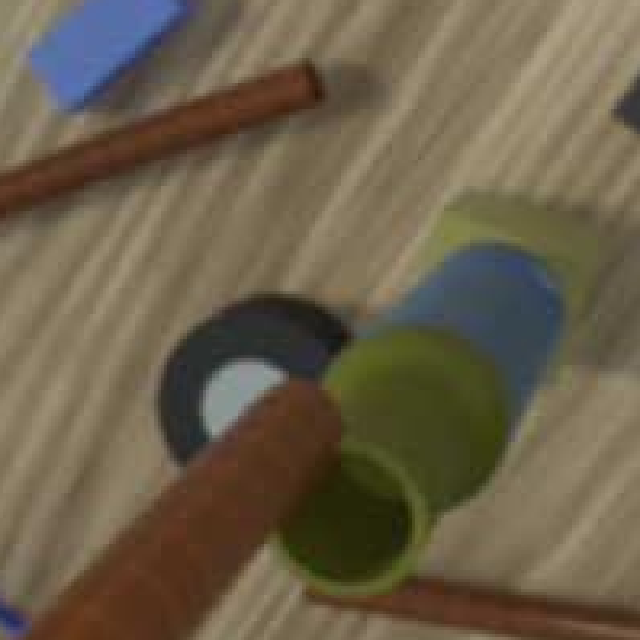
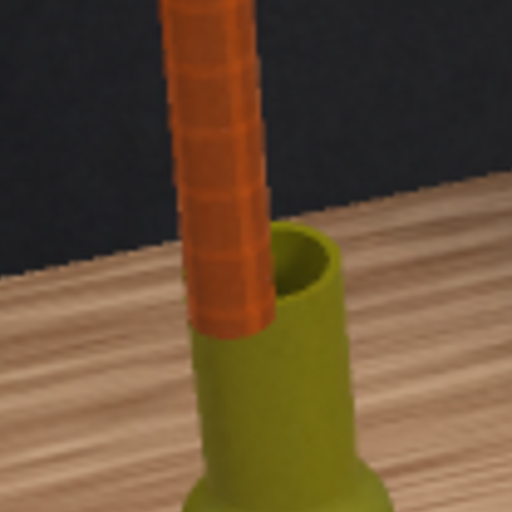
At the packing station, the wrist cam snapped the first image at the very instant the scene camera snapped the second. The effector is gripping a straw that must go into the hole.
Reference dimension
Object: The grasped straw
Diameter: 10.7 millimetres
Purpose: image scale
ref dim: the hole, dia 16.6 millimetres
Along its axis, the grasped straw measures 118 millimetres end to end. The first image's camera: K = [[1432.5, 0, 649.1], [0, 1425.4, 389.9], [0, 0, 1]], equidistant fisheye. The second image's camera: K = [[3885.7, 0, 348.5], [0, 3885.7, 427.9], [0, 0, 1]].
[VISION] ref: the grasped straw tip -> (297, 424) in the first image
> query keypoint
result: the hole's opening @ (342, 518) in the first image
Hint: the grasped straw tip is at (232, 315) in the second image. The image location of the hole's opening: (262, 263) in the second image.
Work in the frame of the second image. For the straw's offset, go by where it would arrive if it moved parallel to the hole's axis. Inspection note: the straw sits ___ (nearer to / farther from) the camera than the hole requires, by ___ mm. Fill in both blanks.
Nearer to, 11 mm
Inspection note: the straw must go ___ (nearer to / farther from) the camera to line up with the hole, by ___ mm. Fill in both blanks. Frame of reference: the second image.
Farther from, 11 mm
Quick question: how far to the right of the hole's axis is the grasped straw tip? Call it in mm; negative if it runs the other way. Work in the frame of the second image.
-4
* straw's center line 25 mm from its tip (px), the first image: (227, 502)
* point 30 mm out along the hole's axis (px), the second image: (241, 50)
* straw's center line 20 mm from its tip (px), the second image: (220, 171)
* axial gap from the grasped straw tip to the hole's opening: 0 mm
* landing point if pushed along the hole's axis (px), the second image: (232, 317)
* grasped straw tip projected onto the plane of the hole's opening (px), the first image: (298, 424)
